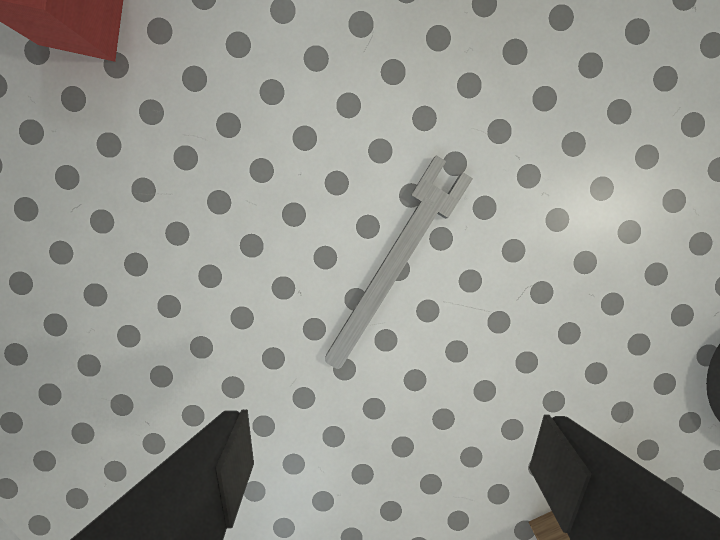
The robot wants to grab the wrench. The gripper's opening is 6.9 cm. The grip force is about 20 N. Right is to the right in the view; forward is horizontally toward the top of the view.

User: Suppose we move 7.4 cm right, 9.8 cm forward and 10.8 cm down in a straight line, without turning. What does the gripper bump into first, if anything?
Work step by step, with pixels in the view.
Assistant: Path of the gripper's tip: (394, 439) to (509, 147)
Height above the table: 15.3 cm to 4.5 cm
Nothing is in the way.
Answer: Nothing
